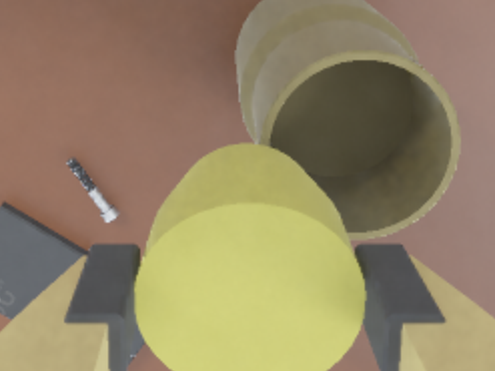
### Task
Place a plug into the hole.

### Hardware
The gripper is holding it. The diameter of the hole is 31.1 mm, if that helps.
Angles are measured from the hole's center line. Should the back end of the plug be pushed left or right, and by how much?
Right, 3°
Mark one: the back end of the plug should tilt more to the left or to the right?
right
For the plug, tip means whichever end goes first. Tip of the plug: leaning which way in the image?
Right
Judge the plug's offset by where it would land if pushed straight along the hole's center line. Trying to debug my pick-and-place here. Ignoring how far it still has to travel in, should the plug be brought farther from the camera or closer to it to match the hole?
Closer
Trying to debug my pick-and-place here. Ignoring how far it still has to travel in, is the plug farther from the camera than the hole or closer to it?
Farther
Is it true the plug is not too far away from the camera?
No
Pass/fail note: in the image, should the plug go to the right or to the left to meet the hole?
To the right
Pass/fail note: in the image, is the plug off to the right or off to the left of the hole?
Off to the left
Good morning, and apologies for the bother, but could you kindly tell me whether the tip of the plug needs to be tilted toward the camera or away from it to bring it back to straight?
Away
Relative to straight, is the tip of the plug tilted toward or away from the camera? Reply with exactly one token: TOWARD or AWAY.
TOWARD
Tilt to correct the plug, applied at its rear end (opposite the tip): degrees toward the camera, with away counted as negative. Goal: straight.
7°
